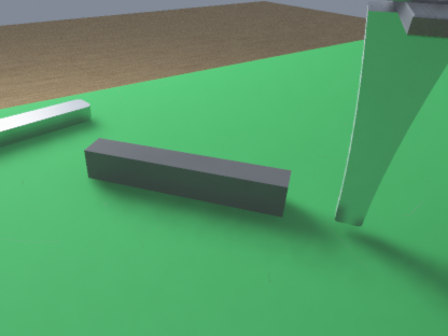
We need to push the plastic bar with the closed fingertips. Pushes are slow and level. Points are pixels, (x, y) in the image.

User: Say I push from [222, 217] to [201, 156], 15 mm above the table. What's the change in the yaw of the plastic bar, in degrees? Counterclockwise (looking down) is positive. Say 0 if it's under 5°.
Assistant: 29
